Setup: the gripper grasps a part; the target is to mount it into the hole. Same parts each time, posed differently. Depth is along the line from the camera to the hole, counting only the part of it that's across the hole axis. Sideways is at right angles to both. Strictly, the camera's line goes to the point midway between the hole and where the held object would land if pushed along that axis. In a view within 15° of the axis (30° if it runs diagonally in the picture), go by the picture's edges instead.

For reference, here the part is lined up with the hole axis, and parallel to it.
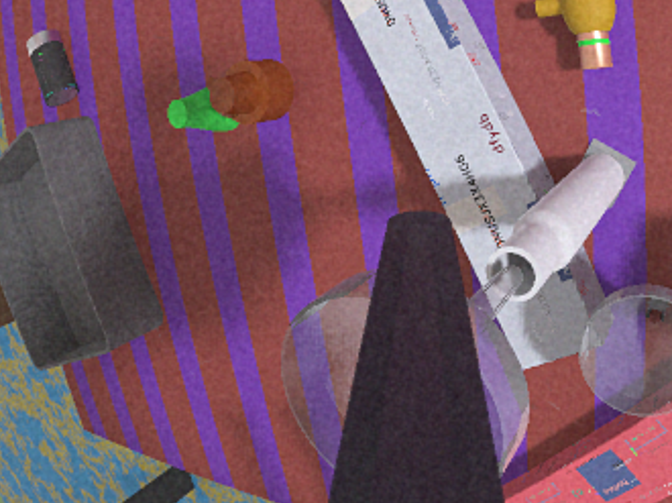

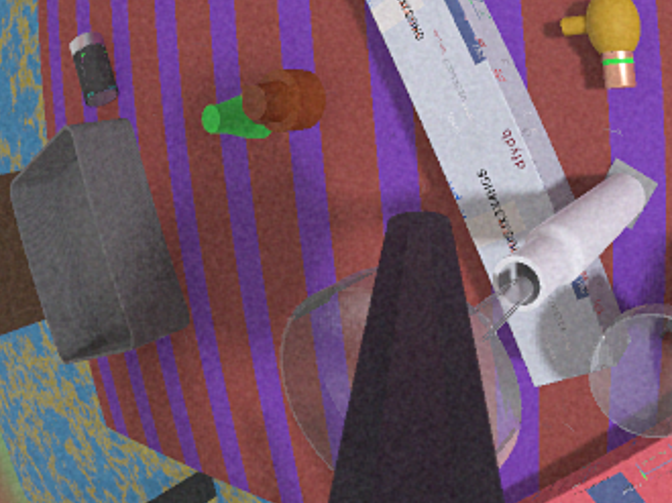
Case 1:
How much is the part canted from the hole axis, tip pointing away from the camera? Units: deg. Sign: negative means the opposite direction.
0

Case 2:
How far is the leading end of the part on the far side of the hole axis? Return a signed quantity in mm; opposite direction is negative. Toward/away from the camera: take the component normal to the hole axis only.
-1.1

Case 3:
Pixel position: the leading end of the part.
(522, 287)

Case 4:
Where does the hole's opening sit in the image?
(518, 284)

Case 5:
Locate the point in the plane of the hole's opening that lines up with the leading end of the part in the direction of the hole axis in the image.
(524, 285)

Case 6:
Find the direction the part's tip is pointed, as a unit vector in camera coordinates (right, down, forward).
[0.53, -0.31, 0.79]

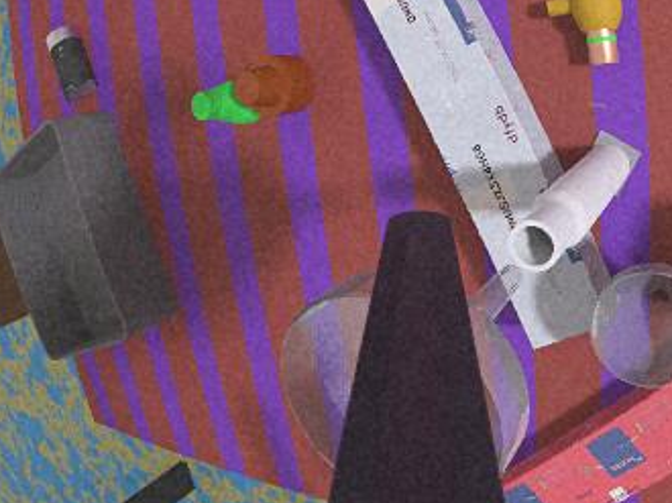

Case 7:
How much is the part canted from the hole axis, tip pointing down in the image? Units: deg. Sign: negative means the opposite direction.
0

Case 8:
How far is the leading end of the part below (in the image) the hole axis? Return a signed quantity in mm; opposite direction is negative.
1.6

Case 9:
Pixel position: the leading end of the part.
(512, 275)

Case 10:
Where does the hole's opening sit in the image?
(533, 246)

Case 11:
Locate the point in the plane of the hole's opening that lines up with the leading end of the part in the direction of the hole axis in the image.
(534, 251)

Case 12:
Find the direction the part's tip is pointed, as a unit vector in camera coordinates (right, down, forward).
[0.47, -0.36, 0.81]

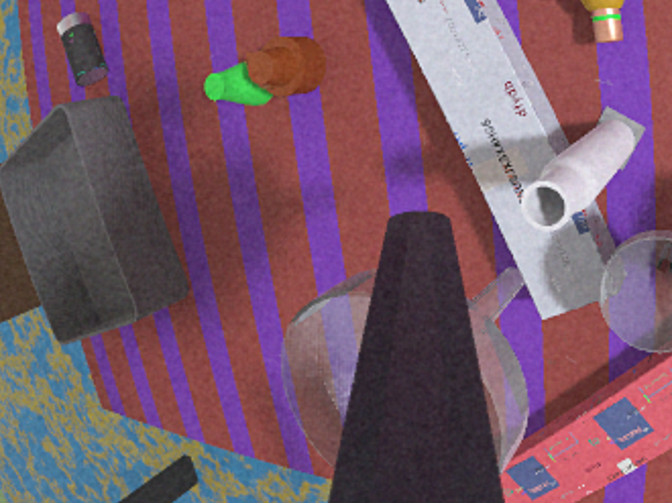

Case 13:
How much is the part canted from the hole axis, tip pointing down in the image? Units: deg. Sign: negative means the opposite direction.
1

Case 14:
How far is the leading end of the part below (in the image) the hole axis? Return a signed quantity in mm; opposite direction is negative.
10.3

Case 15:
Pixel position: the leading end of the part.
(513, 278)

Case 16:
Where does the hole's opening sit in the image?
(545, 206)

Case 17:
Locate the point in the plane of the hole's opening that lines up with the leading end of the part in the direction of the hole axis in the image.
(547, 240)

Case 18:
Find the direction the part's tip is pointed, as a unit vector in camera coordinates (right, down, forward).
[0.47, -0.35, 0.81]

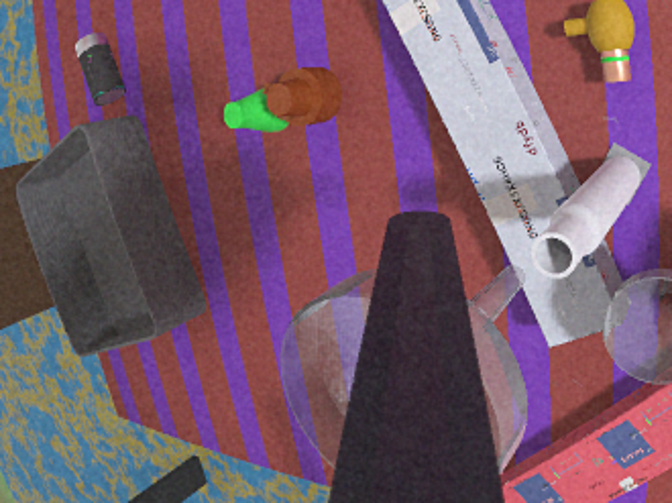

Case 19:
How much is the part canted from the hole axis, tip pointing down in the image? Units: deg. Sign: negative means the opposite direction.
0

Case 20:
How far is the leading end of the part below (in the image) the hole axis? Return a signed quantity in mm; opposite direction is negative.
-7.9

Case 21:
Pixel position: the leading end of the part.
(514, 276)

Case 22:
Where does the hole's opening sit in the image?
(553, 255)

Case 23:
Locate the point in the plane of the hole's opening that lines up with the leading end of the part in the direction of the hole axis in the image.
(556, 231)

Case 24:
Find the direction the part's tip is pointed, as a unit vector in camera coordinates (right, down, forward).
[0.48, -0.36, 0.80]

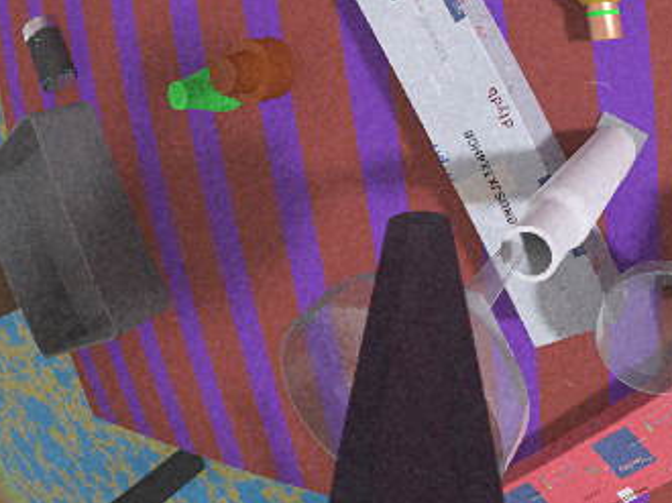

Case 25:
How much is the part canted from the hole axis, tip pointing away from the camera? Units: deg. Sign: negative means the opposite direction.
-3

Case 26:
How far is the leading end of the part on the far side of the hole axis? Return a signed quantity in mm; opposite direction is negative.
2.1

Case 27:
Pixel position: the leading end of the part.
(513, 251)

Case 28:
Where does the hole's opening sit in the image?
(529, 254)

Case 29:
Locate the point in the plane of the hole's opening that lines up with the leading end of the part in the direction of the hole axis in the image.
(513, 250)

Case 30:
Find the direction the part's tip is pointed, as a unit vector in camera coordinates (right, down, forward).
[0.46, -0.47, 0.75]

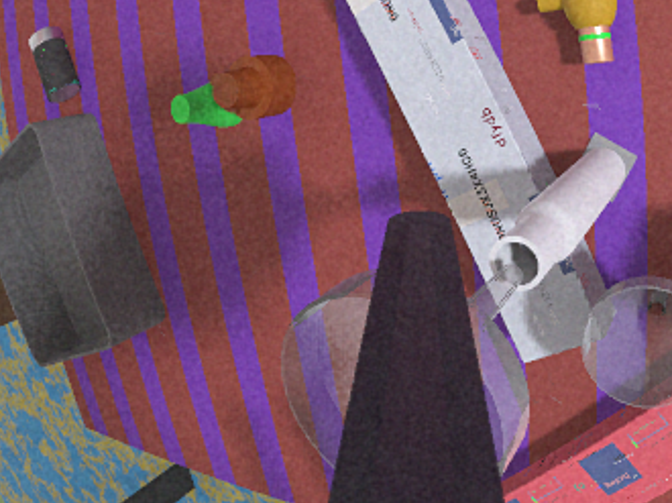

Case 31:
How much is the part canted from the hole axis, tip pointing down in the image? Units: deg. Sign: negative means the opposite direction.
0

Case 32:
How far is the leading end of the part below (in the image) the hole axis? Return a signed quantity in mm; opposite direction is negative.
1.8

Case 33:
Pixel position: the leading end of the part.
(512, 274)

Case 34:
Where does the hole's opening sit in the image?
(516, 263)

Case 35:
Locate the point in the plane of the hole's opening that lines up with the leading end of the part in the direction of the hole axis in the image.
(516, 270)

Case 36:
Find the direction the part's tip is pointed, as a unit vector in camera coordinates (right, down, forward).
[0.47, -0.37, 0.81]

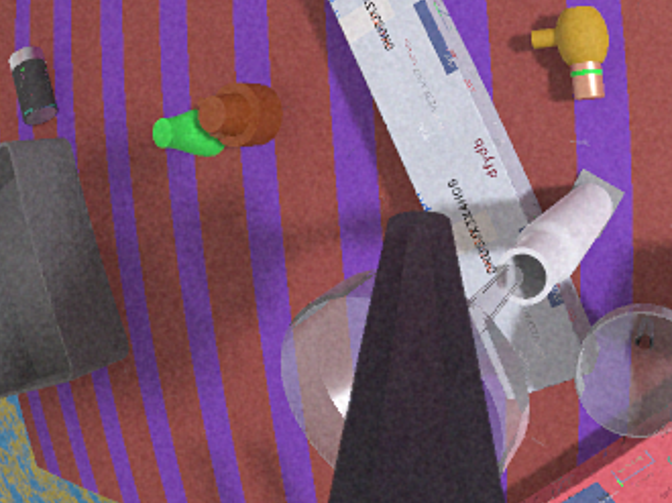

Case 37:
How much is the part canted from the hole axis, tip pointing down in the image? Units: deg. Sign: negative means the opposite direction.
-7

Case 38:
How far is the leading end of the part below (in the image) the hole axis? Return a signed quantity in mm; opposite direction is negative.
0.0

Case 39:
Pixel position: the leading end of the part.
(512, 275)

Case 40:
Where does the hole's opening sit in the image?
(523, 276)

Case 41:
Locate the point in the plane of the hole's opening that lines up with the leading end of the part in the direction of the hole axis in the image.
(512, 275)

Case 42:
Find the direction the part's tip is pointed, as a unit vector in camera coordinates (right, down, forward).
[0.47, -0.36, 0.81]
